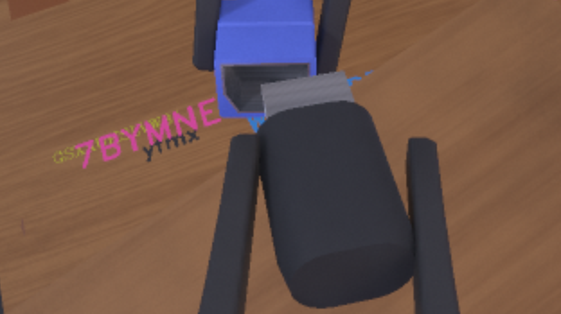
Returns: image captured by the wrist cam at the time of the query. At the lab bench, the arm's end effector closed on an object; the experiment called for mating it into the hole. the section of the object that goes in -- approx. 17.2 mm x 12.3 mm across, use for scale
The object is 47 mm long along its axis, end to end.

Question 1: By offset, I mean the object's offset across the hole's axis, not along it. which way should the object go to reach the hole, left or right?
left
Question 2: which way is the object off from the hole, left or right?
right
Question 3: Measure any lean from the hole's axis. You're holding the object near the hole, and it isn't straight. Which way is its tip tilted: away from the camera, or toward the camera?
away
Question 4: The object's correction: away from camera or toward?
Away from the camera.
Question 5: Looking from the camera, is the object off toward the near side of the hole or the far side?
Near side
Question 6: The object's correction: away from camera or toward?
Away from the camera.
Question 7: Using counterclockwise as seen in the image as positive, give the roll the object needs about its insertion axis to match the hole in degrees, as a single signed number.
-4
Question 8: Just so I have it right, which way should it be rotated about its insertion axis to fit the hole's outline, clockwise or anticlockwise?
Clockwise
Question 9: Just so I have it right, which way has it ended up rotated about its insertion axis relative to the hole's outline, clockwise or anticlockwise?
Anticlockwise
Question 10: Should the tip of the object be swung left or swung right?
It should be swung right.
